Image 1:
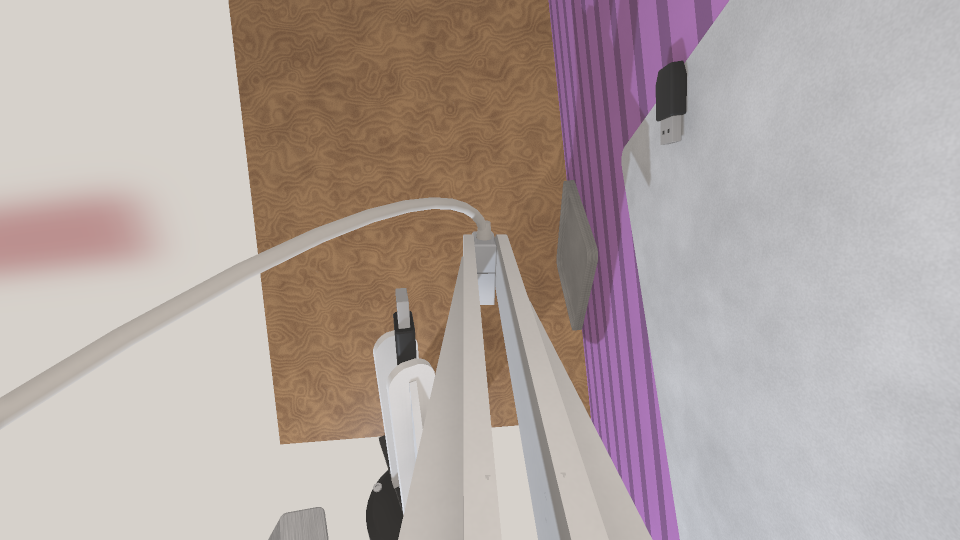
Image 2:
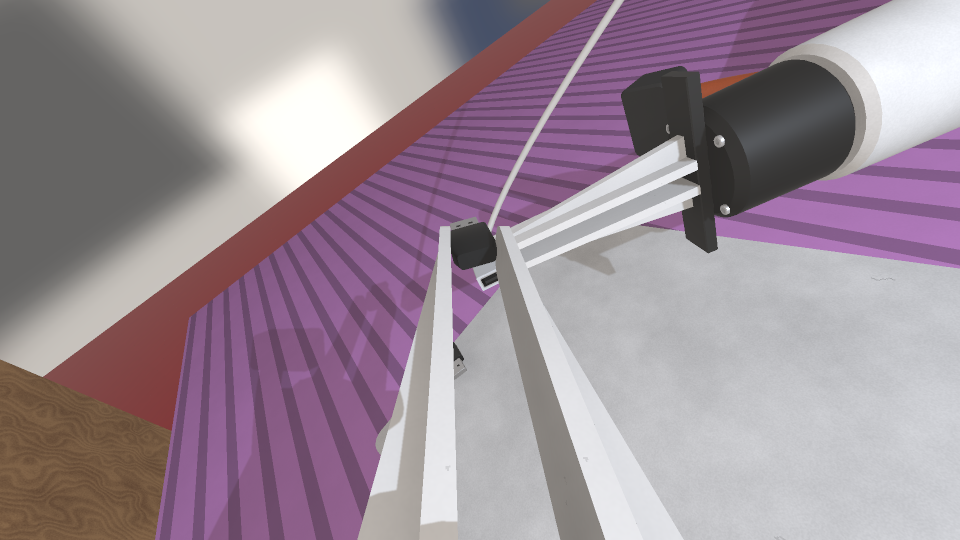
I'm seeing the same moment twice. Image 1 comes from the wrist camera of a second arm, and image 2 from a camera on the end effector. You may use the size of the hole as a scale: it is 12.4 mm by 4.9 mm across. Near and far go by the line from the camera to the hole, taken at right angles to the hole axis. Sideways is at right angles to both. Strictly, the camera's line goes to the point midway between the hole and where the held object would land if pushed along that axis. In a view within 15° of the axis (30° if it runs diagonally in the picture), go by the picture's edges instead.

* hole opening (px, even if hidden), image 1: [482, 295]
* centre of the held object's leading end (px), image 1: [401, 294]
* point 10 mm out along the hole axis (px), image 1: [481, 316]
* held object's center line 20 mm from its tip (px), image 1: [404, 337]
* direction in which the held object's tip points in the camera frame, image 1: [0.03, -0.91, -0.41]
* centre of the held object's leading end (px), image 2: [463, 224]
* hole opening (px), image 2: [494, 277]
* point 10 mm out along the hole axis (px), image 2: [498, 288]
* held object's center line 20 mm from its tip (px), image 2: [470, 241]
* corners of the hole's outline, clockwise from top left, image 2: [480, 279], [503, 268], [507, 276], [484, 287]
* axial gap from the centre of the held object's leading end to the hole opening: 0.2 mm
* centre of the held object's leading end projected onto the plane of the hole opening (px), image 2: [463, 224]
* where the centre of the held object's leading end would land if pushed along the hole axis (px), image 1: [401, 294]

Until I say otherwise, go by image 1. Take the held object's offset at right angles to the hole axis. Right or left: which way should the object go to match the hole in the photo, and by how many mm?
Right, 31.7 mm

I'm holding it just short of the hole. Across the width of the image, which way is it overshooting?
To the left.

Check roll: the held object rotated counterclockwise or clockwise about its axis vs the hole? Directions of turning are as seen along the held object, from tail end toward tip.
clockwise

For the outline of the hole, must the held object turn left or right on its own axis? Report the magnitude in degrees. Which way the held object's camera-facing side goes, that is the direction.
12° left

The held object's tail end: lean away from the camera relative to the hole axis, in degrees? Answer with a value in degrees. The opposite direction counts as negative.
0

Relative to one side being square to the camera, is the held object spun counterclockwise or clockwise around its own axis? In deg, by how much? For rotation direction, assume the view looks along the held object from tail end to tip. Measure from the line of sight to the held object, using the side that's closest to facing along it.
2° clockwise

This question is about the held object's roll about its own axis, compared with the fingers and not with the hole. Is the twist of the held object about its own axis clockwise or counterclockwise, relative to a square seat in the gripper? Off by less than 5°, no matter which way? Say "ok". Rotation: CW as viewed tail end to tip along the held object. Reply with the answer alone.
counterclockwise

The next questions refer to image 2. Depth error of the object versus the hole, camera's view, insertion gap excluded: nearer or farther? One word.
nearer

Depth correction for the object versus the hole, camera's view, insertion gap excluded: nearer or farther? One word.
farther
